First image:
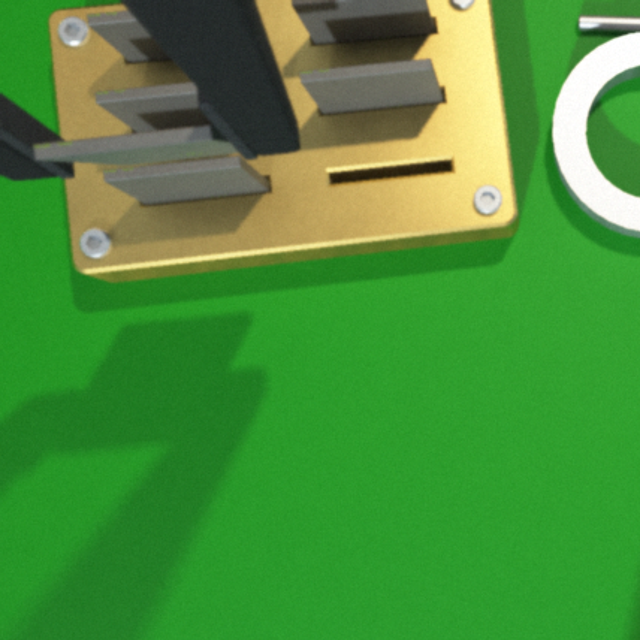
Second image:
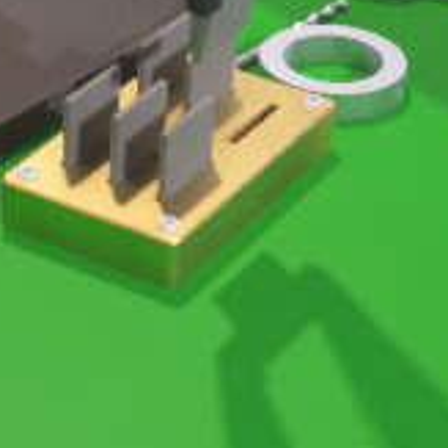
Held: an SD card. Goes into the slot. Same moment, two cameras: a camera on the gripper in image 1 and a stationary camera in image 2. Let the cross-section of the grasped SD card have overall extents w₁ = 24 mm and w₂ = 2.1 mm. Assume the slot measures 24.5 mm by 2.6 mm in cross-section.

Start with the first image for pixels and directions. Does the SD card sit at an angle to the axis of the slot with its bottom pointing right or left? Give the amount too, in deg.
1° right
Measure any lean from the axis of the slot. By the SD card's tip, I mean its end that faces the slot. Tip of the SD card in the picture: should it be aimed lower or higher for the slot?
lower
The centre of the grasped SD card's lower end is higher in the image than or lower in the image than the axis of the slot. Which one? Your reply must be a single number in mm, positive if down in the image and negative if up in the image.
5.5
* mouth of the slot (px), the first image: [390, 171]
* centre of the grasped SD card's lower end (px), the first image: [199, 150]
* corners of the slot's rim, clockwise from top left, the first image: [327, 171], [450, 158], [452, 170], [329, 184]
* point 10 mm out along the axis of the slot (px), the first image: [382, 158]
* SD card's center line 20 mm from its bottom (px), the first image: [155, 145]
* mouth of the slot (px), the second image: [253, 122]
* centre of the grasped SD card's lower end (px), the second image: [219, 43]
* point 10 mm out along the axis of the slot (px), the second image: [256, 89]
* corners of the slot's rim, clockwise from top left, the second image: [226, 140], [271, 103], [279, 105], [235, 142]
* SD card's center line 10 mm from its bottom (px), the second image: [228, 10]
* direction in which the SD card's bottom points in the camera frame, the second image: [-0.17, 0.72, 0.68]
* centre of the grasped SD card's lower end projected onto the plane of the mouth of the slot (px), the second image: [210, 166]
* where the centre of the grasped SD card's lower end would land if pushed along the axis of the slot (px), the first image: [257, 196]
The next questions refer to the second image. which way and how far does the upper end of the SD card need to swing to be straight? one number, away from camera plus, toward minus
+8°
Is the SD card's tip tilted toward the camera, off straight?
No.
